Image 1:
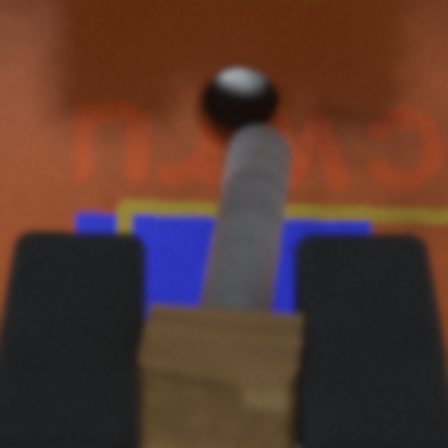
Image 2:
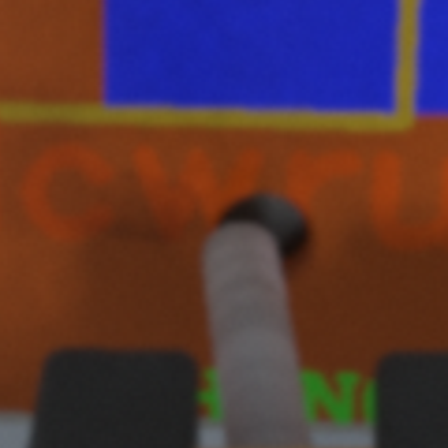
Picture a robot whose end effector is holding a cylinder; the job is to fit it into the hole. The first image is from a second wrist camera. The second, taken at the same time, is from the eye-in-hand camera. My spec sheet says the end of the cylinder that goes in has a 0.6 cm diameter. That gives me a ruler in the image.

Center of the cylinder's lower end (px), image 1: [260, 155]
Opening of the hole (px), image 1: [241, 109]
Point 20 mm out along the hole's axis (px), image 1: [243, 207]
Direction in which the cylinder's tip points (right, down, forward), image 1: [0.12, -0.31, 0.94]
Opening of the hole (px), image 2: [262, 240]
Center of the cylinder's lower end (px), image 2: [239, 257]
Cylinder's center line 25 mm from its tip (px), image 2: [265, 421]
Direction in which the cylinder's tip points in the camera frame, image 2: [-0.05, -0.32, 0.95]
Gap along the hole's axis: 6.3 mm
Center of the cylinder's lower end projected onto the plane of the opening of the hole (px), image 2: [241, 221]
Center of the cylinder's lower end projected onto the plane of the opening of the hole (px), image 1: [259, 125]

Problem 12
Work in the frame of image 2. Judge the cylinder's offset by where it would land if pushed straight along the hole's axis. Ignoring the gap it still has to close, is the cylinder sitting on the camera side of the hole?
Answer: Yes

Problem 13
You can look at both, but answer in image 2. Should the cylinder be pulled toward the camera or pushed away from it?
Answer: pushed

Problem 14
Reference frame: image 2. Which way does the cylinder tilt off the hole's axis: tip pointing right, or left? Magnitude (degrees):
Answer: Left, 5 degrees

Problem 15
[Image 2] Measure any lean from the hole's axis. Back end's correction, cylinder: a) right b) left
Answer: b

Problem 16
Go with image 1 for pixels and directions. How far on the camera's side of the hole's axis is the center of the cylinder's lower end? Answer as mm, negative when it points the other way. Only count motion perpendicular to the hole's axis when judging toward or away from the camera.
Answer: -1.8

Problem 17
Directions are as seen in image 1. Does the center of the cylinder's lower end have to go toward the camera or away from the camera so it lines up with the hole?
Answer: Toward
